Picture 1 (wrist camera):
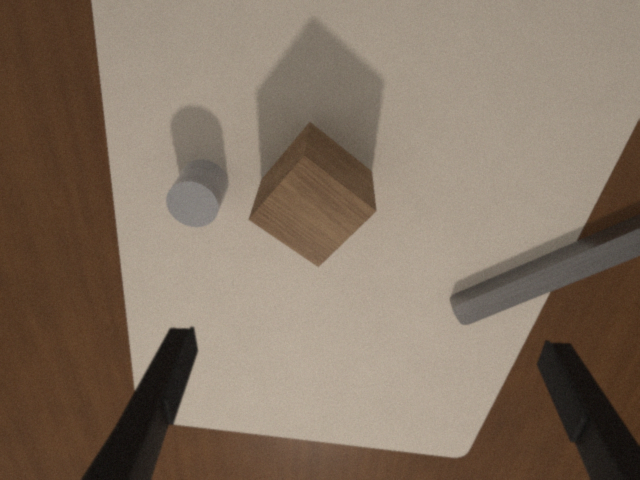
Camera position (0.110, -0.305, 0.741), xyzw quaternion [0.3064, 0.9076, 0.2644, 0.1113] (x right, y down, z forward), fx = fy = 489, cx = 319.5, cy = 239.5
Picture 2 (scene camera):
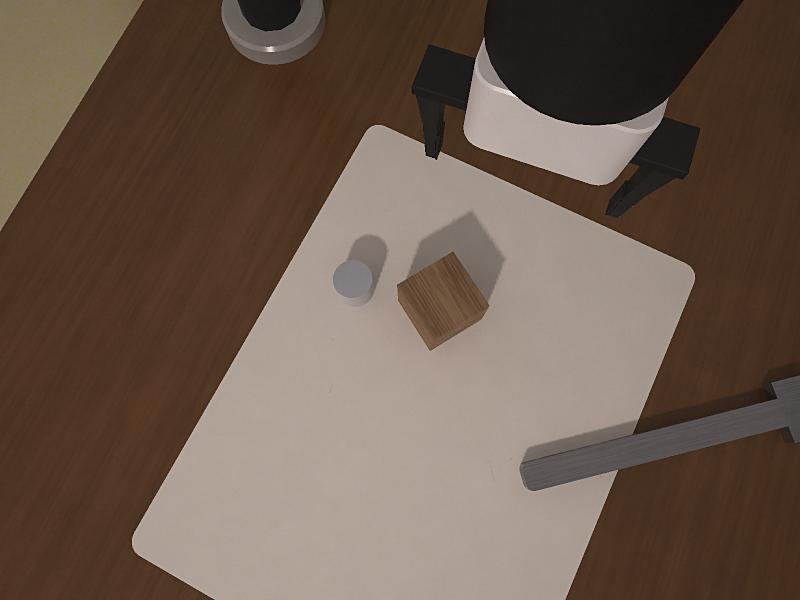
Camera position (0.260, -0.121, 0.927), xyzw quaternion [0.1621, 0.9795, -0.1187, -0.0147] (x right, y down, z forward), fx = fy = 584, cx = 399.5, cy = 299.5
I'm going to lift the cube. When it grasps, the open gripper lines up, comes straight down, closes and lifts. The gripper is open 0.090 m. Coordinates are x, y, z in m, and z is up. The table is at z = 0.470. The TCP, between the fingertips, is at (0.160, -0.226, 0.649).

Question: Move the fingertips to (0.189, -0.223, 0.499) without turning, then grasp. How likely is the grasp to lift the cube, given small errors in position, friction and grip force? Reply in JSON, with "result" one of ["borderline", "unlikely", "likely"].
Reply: {"result": "unlikely"}

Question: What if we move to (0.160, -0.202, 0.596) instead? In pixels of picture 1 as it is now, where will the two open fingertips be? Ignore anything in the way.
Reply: (277, 274) and (519, 283)

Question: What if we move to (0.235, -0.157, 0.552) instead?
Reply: (236, 343) and (402, 350)

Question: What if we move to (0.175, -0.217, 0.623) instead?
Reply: (206, 316) and (483, 327)

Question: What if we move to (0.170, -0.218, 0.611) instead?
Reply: (221, 285) and (486, 294)
